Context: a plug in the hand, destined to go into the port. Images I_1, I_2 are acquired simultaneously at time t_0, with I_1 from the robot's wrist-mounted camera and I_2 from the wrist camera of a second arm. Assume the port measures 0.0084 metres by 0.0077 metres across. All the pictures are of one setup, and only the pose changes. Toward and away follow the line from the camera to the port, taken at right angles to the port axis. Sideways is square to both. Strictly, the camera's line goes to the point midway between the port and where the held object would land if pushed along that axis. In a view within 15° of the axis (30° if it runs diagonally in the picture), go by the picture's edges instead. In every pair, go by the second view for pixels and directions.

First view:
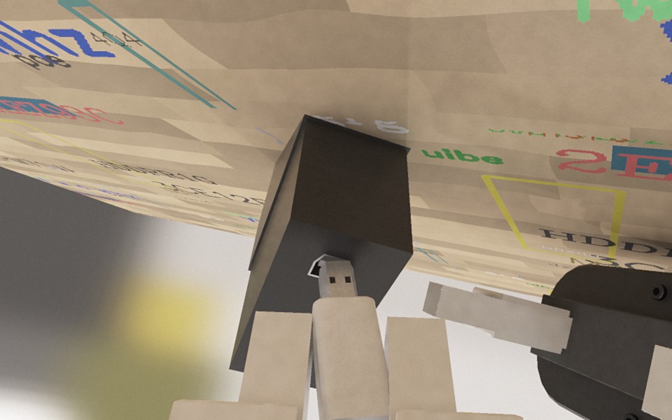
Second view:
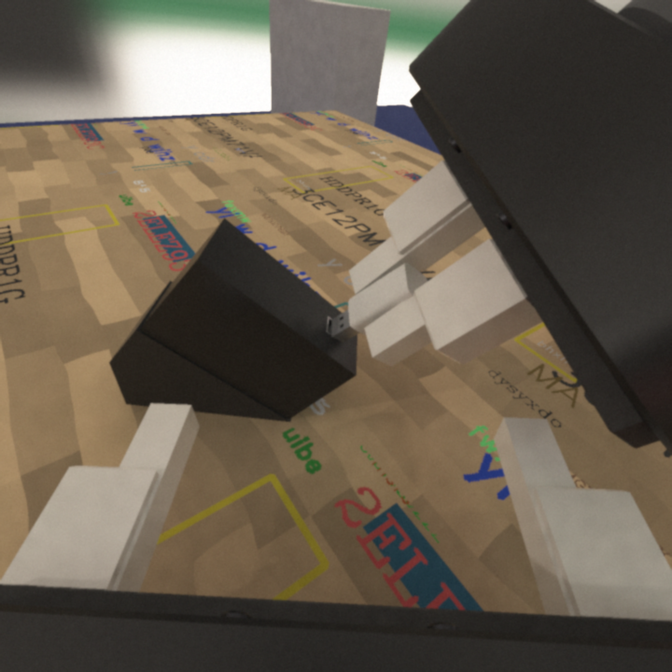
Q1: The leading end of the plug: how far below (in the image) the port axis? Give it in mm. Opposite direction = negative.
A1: 1.2
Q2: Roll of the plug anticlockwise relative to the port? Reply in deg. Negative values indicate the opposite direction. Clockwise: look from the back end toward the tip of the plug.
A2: 14.2
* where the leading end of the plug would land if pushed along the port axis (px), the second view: [336, 332]
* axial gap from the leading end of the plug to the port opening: 0.9 mm

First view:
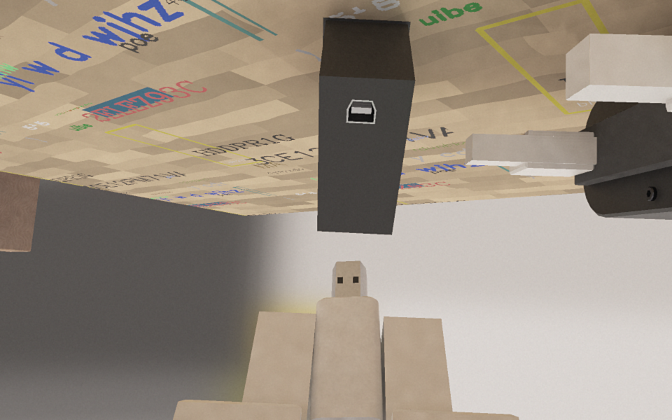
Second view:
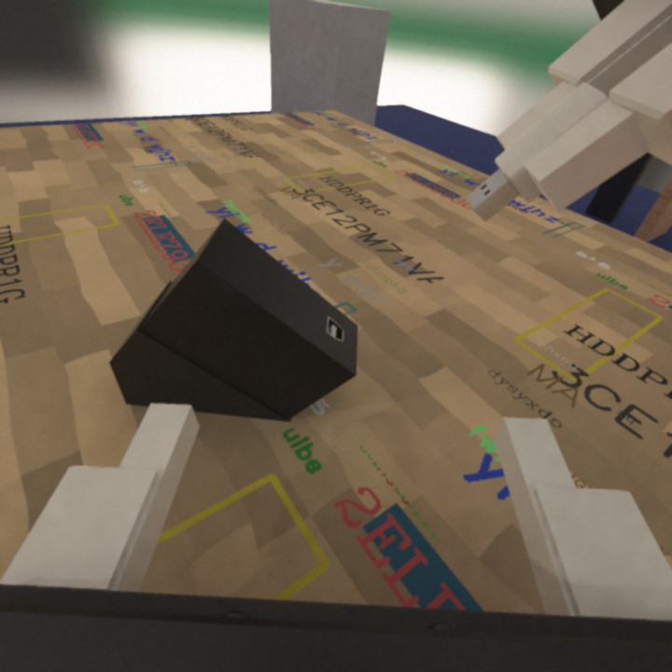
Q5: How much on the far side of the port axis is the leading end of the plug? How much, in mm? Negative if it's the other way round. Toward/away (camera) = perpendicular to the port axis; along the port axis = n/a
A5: 1.3
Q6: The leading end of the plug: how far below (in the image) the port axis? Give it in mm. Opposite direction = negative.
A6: -2.9
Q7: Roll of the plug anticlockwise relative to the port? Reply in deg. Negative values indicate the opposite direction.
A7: 7.3
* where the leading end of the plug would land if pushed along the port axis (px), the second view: [332, 323]
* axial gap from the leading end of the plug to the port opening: 65.4 mm

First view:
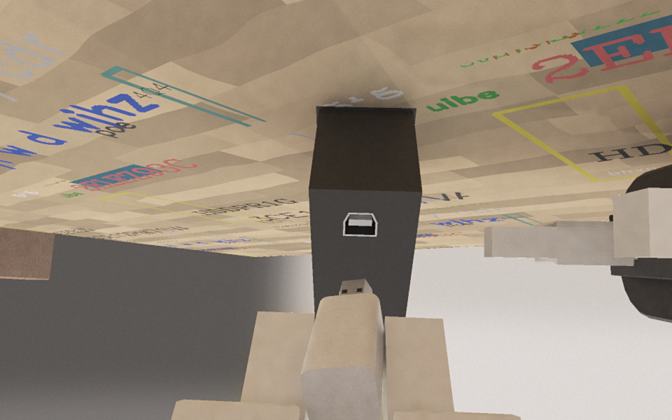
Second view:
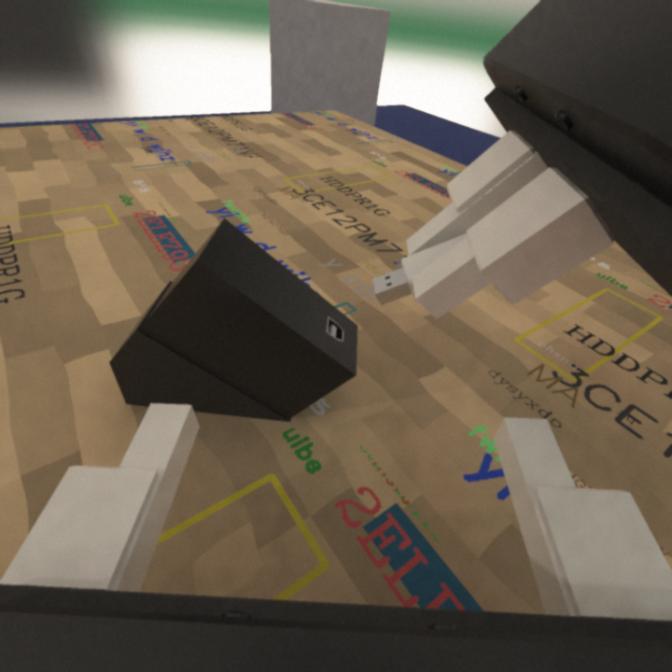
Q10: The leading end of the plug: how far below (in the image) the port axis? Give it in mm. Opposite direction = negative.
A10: -1.4
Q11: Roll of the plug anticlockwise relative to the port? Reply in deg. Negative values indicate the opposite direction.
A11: 10.9
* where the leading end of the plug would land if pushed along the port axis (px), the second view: [333, 327]
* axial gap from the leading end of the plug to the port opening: 23.1 mm

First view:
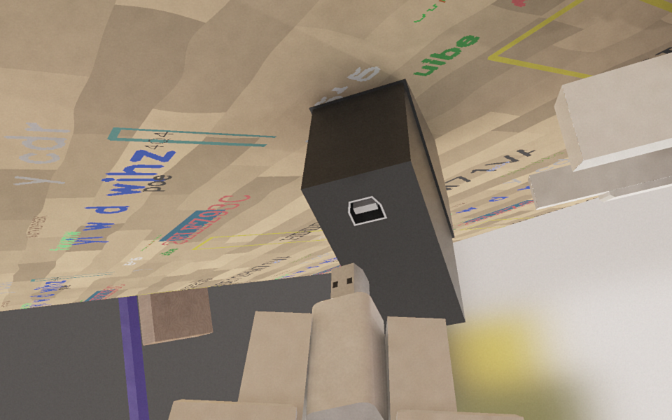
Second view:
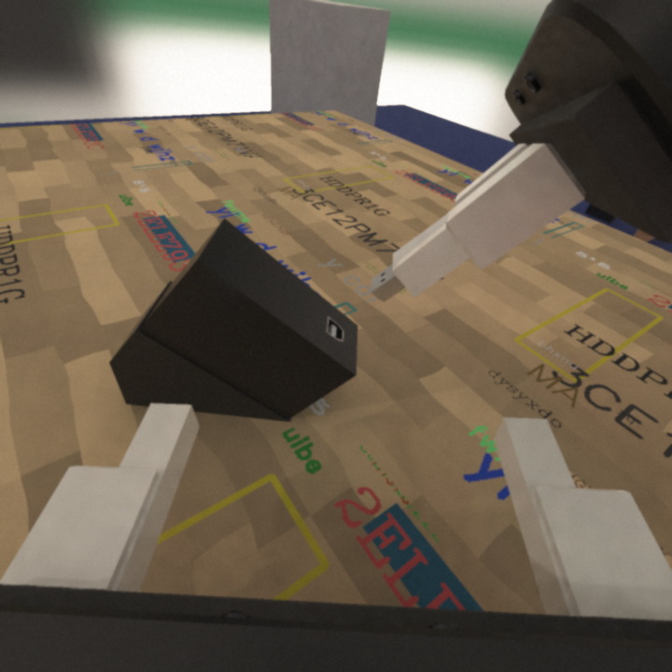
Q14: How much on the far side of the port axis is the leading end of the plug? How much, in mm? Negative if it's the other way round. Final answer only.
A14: 3.8
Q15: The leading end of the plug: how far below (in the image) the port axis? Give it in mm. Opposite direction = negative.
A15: -1.8
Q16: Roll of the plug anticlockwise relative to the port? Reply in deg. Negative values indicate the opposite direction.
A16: 1.9
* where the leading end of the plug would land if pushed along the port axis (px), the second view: [336, 323]
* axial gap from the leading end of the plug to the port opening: 22.1 mm

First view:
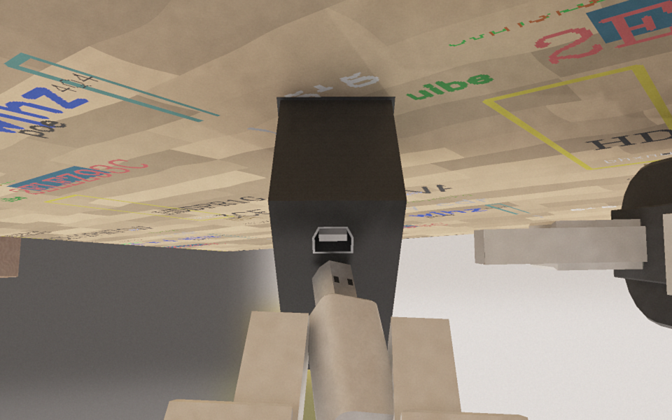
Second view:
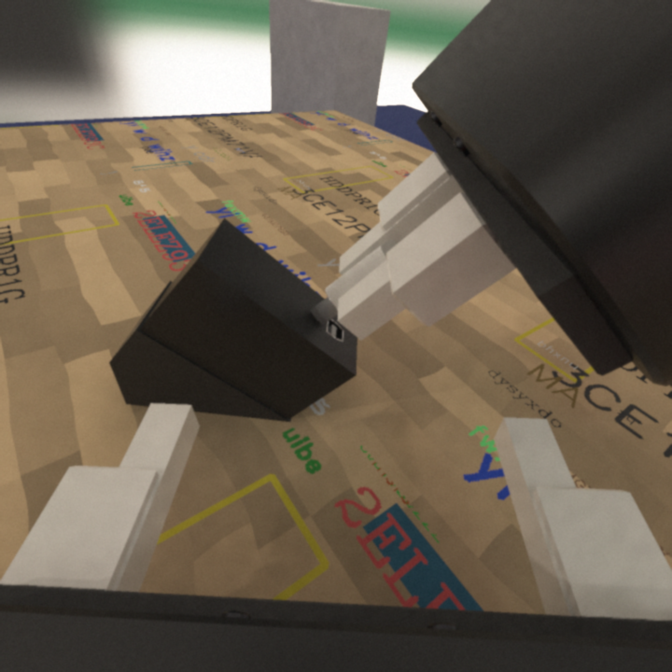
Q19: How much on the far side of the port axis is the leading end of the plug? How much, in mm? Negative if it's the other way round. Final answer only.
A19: -4.2
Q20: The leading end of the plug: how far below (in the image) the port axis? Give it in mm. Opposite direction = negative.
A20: -8.4
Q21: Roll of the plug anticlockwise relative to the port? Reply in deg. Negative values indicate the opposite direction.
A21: -25.4
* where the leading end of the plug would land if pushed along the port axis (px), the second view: [317, 316]
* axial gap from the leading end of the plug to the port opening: 1.5 mm

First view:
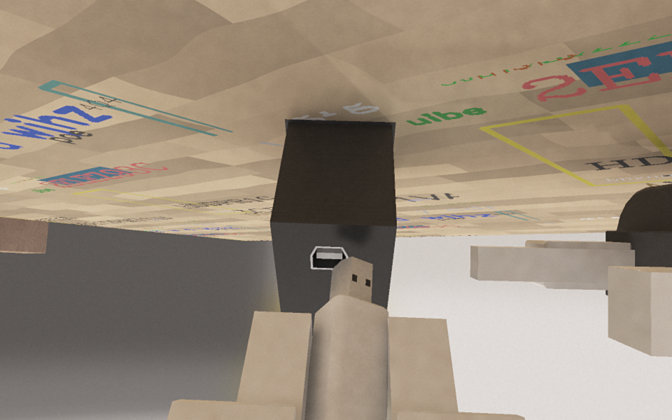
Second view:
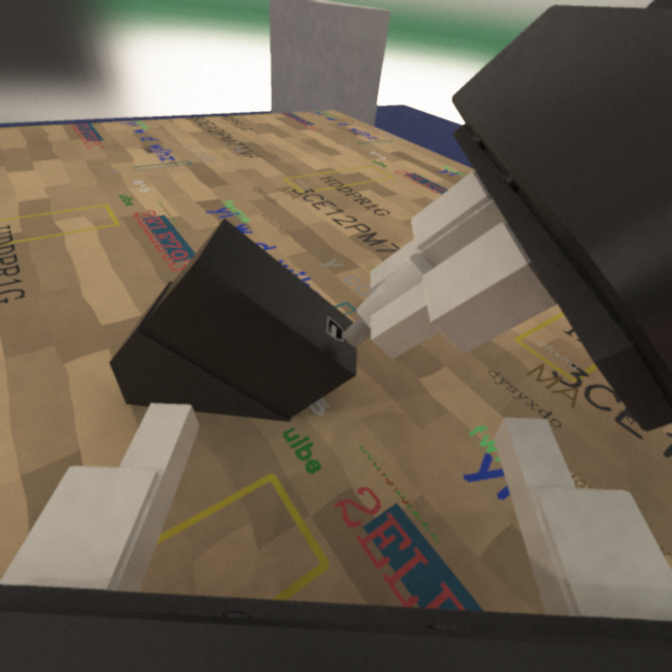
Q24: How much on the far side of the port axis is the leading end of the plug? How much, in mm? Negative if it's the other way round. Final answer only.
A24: -3.6
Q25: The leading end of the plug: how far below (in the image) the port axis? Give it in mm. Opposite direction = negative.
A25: 6.5
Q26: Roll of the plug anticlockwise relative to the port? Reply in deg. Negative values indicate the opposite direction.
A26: -28.9
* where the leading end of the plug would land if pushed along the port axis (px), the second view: [341, 346]
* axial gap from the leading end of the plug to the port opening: 5.6 mm
